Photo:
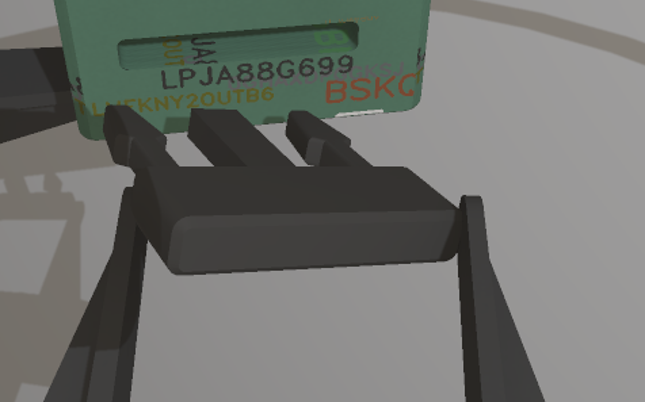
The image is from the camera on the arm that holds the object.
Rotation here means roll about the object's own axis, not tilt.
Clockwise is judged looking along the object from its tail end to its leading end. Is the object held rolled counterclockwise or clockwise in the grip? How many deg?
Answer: Clockwise, 10 degrees
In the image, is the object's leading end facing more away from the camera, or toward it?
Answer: Away
